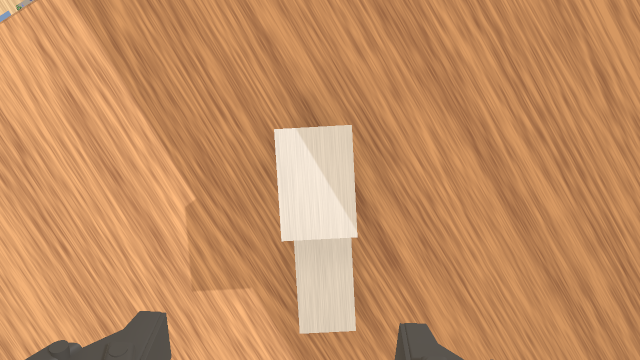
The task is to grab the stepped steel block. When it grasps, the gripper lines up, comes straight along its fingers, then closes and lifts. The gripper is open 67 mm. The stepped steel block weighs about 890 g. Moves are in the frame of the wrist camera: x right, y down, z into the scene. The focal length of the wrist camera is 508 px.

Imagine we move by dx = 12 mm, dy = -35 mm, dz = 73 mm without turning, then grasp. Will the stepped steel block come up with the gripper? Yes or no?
Yes
